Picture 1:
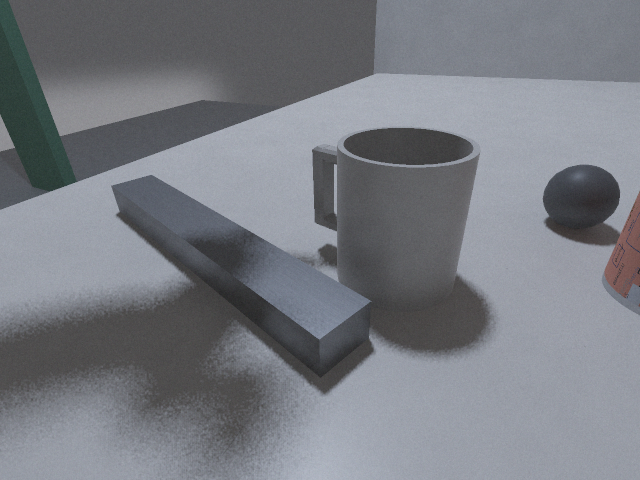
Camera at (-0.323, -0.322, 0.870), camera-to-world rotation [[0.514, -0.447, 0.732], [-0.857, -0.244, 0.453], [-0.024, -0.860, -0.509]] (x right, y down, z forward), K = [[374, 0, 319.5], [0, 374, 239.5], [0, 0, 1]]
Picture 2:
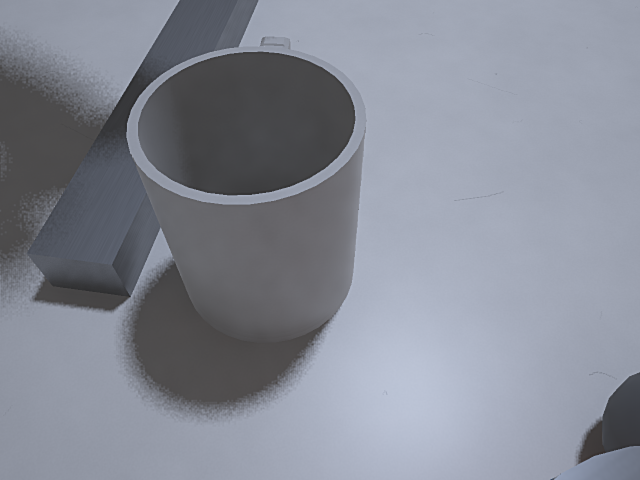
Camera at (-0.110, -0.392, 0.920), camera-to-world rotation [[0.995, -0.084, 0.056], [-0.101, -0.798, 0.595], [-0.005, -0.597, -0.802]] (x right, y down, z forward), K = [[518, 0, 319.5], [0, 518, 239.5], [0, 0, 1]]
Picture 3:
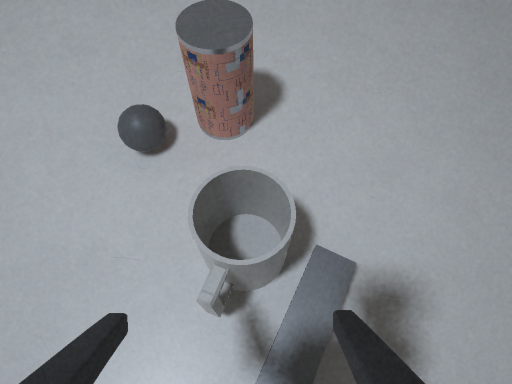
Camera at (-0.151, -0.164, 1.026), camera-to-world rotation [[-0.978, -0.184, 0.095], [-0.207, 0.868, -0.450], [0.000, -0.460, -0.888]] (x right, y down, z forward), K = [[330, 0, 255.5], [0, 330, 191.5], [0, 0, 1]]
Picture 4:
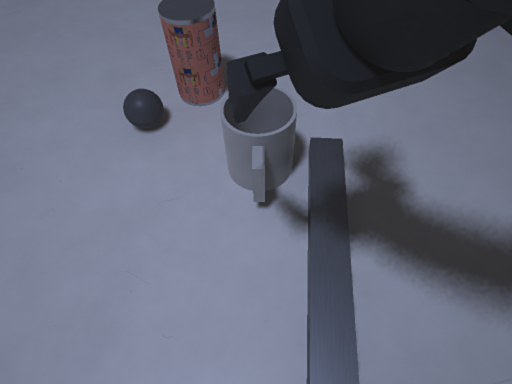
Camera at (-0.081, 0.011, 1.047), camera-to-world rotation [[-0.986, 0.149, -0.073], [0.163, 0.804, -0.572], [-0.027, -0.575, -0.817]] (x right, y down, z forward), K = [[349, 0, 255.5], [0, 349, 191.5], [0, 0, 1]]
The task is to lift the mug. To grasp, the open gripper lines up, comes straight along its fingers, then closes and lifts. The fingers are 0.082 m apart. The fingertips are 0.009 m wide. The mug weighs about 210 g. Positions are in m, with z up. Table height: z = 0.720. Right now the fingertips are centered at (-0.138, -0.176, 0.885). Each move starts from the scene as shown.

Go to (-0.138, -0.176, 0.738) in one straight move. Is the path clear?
No.

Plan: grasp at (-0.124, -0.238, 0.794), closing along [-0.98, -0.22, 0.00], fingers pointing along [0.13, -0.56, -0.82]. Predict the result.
It's held firmly, and lifts cleanly.

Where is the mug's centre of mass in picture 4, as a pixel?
(259, 147)
